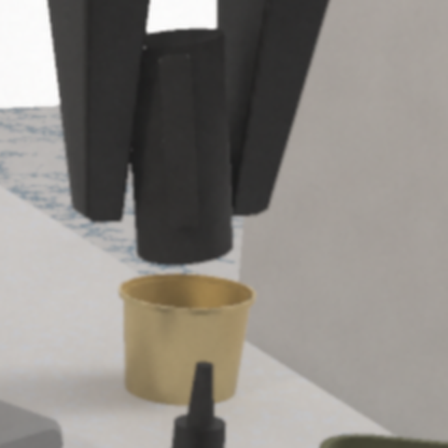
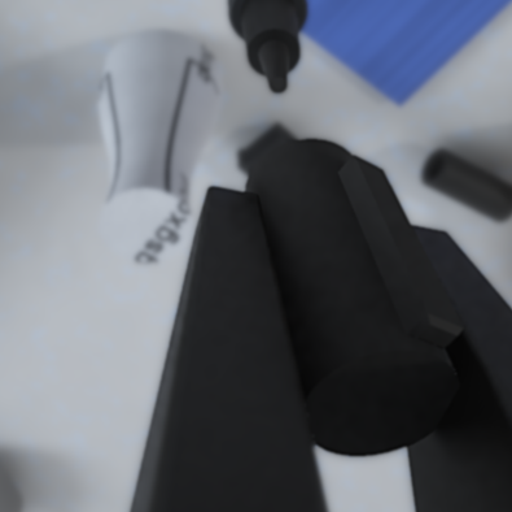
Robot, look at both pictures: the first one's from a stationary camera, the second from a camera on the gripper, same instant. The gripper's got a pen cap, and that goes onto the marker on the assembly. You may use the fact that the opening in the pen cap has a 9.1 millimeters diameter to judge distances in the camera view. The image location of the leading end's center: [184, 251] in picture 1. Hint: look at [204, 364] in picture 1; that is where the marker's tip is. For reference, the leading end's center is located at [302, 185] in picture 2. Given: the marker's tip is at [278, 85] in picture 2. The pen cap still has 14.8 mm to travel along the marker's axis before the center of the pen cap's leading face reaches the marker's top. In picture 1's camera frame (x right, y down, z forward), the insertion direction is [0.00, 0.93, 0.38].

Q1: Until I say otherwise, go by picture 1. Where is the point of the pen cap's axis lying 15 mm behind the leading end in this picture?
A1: [178, 140]
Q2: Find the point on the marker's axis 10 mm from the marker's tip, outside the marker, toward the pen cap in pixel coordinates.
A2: [210, 292]
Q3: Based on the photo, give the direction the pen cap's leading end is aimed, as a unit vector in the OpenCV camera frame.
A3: [0.12, 0.91, 0.40]
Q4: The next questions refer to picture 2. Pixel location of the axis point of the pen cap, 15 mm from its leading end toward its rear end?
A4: [338, 286]
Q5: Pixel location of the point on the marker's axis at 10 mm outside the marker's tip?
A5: [284, 130]
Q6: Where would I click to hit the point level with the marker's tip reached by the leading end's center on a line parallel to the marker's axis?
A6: [291, 114]
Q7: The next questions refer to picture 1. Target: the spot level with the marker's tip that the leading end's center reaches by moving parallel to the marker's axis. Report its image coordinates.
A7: [177, 357]
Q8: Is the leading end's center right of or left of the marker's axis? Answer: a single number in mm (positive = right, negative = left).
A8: -3.7
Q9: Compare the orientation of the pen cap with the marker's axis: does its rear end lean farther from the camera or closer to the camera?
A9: Closer
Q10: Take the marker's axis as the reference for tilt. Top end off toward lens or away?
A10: toward
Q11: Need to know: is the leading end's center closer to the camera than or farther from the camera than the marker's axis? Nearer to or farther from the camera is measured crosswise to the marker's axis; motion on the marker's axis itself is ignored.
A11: Farther
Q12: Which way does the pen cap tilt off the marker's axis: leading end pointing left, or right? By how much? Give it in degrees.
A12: 7° right
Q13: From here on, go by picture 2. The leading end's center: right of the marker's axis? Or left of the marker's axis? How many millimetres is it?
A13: 1.0 mm right
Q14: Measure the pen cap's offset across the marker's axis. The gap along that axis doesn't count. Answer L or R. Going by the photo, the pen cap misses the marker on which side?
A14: R
